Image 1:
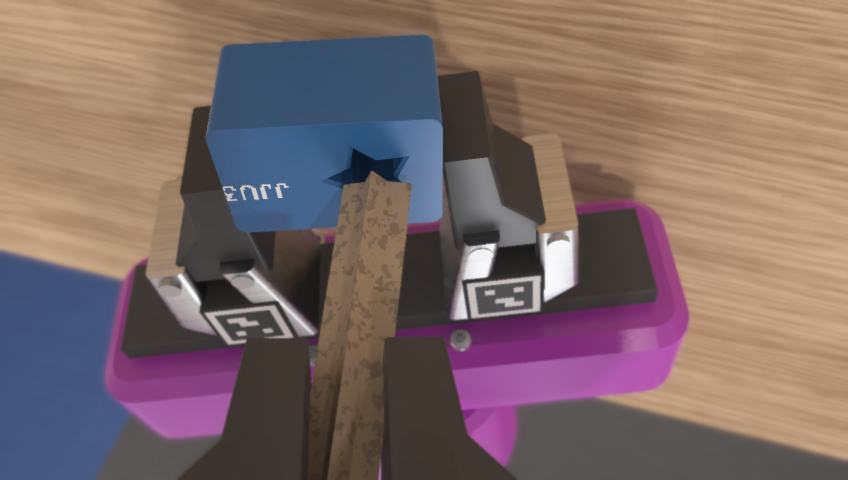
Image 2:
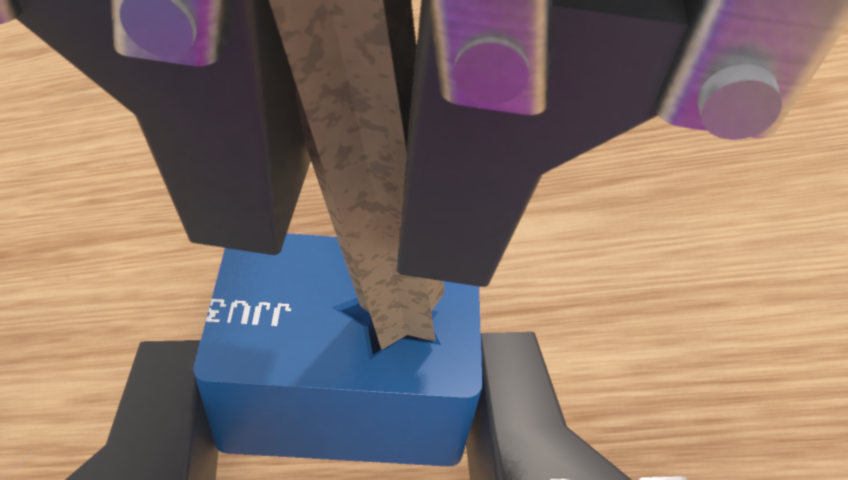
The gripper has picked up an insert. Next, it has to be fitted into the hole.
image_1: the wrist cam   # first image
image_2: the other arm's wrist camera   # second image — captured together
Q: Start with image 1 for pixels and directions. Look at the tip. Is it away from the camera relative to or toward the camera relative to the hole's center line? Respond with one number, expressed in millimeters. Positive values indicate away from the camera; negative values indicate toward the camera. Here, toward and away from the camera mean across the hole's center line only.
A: +1.0
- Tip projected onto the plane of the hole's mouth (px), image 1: x=380, y=182
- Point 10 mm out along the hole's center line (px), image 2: x=396, y=265
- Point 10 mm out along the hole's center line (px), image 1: x=370, y=226
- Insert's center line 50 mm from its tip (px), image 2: x=341, y=36
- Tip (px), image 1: x=380, y=189
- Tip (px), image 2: x=404, y=312
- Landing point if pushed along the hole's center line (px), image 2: x=403, y=318
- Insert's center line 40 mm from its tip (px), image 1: x=347, y=431

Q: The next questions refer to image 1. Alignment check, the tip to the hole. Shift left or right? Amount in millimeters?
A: Left, 1.7 mm

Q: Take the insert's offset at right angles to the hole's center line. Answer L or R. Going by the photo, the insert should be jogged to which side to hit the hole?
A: L

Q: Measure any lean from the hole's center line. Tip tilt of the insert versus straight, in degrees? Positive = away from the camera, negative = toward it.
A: -11°

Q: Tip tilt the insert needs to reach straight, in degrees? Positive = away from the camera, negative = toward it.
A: +11°
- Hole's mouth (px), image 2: x=392, y=311

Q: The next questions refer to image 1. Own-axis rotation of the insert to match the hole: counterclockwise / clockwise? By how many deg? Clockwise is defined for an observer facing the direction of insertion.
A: Counterclockwise, 9°
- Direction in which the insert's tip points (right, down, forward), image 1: [0.09, -0.89, 0.45]

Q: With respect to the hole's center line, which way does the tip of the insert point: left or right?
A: Right

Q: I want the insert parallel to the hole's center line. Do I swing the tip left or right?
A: Left
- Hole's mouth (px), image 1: x=370, y=178
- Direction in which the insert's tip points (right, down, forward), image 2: [0.07, 0.51, 0.86]

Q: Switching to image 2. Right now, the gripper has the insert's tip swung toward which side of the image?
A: Right

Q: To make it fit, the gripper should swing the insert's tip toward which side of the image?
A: Left
